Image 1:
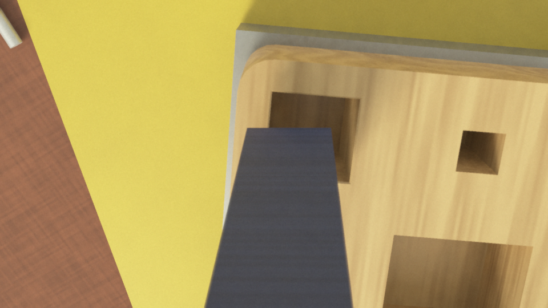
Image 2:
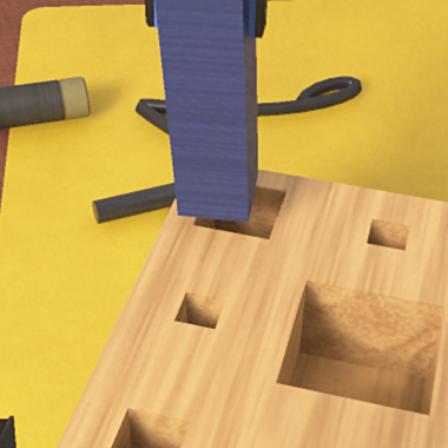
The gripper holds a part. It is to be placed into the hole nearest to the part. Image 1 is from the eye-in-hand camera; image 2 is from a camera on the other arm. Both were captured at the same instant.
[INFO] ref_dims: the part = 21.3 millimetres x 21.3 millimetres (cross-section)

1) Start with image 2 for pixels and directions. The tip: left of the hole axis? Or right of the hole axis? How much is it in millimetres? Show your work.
Tip at [218, 193], hole at [241, 207]
Gap along the axis ≈ 8.7 mm
Pushed straight in, it lands at [218, 215]
Its miss has a component of 22.4 px left
Scale that way ≈ 3.22 px/mm
Offset = 22.4 / 3.22 = 7.0 mm
Final answer: Left, 7.0 mm
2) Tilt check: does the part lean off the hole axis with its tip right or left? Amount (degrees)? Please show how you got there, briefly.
Tip at [218, 193]
50 mm back along its center line: [210, 57]
If it were straight, that would be at [220, 47]
The difference has a component of 9.4 px left
At about 3.77 px/mm, that's 9.4 / 3.77 = 2.5 mm
Its rear end leans asin(2.5 / 50) = 3° that way, so its tip points right
Final answer: Right, 3 degrees
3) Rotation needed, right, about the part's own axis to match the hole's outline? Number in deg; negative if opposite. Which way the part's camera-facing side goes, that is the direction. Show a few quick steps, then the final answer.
Across its tip, its midline runs from [184, 190] to [253, 196]
Matched to the hole, that would run from [185, 188] to [252, 199]
So it's rolled about 6° right
Final answer: -6
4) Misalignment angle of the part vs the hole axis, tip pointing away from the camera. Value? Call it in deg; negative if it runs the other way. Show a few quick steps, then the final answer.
If it were straight, the part would be seen about 51° from end-on
It's seen about 46° from end-on
Its rear end leans 51 - 46 = 5° closer to the camera, so its tip points farther from the camera
Final answer: 5
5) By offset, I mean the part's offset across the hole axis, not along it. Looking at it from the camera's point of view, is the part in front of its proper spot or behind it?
front
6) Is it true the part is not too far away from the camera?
Yes
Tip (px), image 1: [289, 166]
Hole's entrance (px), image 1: [311, 138]
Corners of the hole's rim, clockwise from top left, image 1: [272, 91], [360, 99], [349, 182], [264, 175]
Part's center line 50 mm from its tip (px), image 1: [283, 273]
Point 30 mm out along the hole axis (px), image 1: [318, 173]
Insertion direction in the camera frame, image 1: [0.01, -0.29, 0.96]
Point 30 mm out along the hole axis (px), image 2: [243, 128]
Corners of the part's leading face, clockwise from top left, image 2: [190, 166], [258, 172], [248, 222], [177, 215]
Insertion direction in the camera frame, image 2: [-0.02, 0.71, 0.71]
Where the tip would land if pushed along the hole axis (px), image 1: [288, 156]
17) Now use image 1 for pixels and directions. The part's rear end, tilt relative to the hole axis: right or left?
Left
